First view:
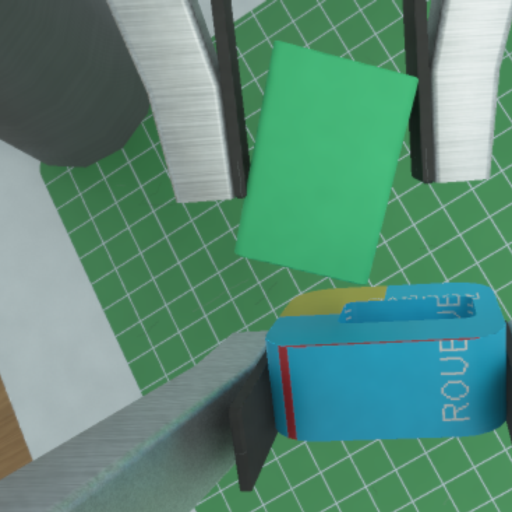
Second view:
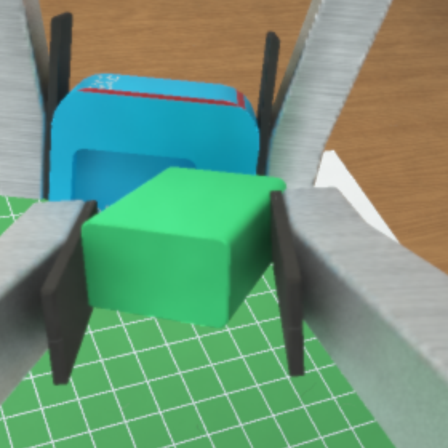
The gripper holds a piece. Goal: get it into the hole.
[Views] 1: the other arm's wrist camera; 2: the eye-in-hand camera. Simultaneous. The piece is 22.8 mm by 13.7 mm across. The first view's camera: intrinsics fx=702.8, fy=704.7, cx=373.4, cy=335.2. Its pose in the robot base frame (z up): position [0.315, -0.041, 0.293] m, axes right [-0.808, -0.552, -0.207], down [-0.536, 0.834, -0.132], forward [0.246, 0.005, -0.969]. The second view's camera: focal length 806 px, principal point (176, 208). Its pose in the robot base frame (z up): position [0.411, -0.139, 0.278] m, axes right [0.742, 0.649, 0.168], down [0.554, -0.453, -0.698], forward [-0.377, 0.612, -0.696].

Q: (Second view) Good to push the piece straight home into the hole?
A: No. Tilt the piece's rear end 18 deg to the right, pivoting on its leading end. Twist it 5 deg clockwise, as seen from its rear end. Move the piece 17.3 mm to the left and 2.8 mm away from the viewer. Then slide it straight in.

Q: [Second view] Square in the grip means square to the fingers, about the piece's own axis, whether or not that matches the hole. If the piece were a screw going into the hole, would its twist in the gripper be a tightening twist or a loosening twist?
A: It would be a tightening twist of 5 degrees.

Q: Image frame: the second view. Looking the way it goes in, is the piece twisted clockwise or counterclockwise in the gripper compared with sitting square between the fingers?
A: It's twisted clockwise in the gripper.

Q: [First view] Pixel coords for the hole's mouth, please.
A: (407, 309)

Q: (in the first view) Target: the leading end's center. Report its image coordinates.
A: (303, 262)

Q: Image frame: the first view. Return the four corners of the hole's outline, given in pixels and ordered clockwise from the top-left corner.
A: (345, 302), (472, 296), (477, 317), (336, 324)

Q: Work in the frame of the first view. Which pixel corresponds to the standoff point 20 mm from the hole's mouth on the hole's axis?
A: (400, 195)

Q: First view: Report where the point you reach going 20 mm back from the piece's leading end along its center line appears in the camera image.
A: (329, 146)

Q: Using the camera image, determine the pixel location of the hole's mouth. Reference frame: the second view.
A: (132, 190)

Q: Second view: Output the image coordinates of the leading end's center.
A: (223, 208)

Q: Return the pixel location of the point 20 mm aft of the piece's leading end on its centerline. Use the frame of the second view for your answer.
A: (185, 244)

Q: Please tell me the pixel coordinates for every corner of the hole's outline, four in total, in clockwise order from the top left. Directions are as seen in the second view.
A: (73, 147), (197, 159), (190, 232), (69, 219)

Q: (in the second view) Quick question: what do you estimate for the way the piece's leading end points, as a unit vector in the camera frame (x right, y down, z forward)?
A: [0.36, -0.28, 0.89]

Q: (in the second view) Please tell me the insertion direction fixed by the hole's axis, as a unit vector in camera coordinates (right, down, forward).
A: [0.05, -0.32, 0.95]

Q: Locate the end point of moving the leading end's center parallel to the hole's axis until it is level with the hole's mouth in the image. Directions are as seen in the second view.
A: (223, 191)

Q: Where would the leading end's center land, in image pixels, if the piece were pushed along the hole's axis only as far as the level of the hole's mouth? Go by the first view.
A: (309, 316)
